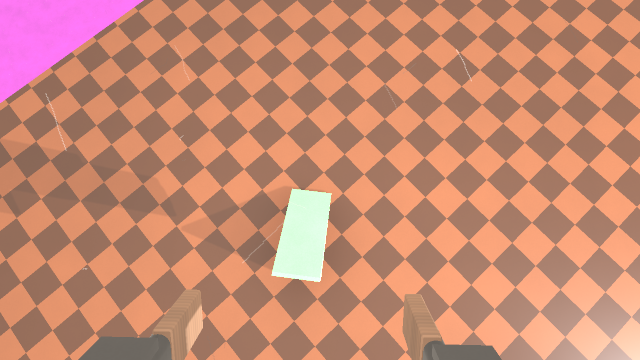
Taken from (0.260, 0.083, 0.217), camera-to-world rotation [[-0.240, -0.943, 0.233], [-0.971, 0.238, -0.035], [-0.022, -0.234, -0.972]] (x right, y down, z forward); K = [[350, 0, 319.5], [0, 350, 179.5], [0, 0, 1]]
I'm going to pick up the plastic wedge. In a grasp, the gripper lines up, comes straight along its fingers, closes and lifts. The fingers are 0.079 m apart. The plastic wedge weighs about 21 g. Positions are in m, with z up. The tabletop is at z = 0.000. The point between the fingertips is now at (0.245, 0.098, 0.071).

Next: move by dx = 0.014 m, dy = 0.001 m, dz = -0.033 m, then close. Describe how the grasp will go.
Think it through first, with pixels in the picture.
Open fingertips: (219, 271) and (379, 274)
Their height above the table: 0.038 m
Way in: clear.
Between the pads: nothing. They close 0.003 m short of it.
Answer: The fingers miss it, and close on air.

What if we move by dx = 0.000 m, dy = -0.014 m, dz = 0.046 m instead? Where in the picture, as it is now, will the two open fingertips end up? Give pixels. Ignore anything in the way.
(194, 316) and (490, 323)

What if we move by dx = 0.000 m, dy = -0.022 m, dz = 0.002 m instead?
(255, 295) and (459, 299)

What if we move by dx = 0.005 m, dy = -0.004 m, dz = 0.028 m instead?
(180, 301) and (428, 306)
